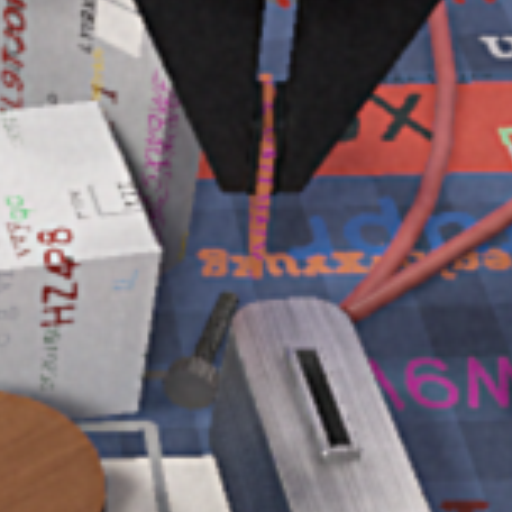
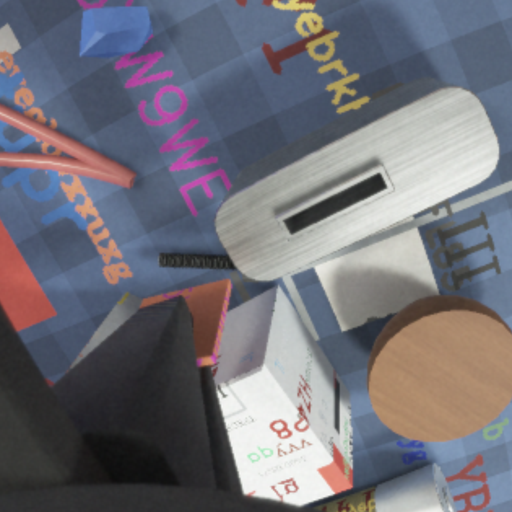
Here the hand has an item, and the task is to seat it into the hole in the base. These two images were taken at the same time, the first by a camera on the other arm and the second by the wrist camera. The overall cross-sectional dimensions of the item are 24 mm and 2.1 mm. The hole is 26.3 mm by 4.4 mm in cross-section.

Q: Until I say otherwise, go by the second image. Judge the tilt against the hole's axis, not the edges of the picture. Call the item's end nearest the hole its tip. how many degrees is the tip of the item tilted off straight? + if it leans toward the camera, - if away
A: +3.3°
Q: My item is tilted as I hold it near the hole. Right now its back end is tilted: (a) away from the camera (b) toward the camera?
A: a
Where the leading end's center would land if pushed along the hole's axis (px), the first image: [252, 248]
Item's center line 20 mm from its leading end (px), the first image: [262, 161]
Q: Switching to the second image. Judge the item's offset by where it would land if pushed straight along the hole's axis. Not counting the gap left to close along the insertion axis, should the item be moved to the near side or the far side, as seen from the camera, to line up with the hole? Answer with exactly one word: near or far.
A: near
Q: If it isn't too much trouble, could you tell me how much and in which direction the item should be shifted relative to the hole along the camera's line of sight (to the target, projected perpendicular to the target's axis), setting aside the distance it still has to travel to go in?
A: 32.7 mm toward the camera
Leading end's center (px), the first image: [254, 238]
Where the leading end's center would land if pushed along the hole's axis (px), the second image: [189, 287]
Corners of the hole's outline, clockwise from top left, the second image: [282, 220], [380, 171], [388, 188], [291, 235]
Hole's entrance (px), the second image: [335, 204]
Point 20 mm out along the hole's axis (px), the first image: [344, 318]
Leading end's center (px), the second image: [186, 292]
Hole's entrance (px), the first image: [322, 396]
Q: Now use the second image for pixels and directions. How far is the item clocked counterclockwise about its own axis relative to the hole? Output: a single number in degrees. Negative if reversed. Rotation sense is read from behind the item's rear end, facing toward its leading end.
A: -12.7
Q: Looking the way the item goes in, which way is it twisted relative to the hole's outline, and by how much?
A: Clockwise, 12.7°
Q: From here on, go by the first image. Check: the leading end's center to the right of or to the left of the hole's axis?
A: Left
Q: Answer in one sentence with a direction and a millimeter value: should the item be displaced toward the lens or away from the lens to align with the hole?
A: It should be displaced 39.0 mm toward the lens.
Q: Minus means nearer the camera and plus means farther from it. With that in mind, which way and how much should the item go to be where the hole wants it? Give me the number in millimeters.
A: -39.0 mm
